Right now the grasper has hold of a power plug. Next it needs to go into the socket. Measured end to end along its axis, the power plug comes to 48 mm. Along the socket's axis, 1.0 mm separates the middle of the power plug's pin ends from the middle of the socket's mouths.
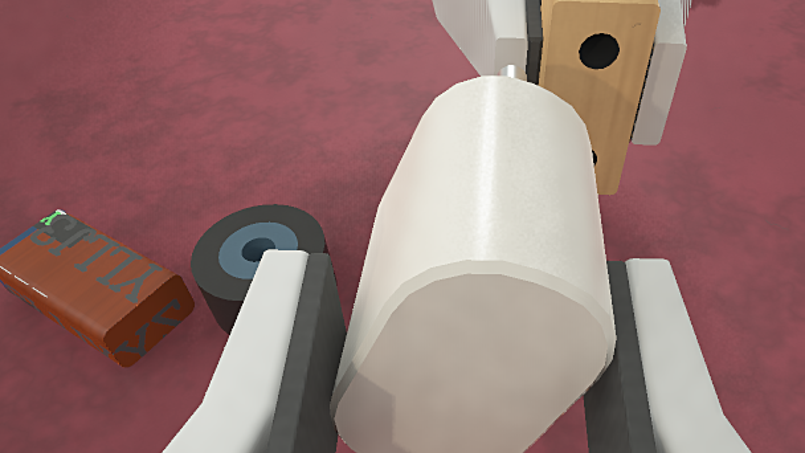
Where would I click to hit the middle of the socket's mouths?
(588, 110)

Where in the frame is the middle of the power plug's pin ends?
(482, 130)

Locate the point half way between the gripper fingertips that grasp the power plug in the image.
(466, 307)

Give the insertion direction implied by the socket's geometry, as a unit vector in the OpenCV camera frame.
[0.02, -0.75, 0.66]

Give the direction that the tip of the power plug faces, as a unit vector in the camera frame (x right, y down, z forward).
[0.05, -0.69, 0.72]

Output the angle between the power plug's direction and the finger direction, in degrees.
8°

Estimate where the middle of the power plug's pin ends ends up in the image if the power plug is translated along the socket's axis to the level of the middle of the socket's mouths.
(482, 126)

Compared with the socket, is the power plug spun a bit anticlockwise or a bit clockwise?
clockwise

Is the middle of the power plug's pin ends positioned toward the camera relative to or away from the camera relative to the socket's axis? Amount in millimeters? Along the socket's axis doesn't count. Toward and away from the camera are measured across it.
Away, 1.4 mm

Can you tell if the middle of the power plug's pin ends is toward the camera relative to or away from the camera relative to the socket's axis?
Away

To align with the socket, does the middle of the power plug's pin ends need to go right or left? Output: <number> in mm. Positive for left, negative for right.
-15.8

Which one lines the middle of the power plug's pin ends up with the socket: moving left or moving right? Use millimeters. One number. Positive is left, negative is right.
-15.8

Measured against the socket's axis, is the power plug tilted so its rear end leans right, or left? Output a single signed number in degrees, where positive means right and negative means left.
-1

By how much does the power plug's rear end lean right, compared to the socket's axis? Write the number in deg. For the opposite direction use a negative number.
-1

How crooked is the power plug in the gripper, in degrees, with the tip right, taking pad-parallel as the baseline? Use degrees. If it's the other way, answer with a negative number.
2

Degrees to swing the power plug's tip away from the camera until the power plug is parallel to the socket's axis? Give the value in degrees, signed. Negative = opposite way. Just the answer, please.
-5

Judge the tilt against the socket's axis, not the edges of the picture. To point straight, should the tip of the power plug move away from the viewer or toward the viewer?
toward

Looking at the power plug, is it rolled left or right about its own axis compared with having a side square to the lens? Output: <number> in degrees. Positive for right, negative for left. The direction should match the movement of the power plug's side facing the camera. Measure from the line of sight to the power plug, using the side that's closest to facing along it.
22

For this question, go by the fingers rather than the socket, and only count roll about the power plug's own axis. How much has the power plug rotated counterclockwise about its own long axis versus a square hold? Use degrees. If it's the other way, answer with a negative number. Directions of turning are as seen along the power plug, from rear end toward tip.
-24
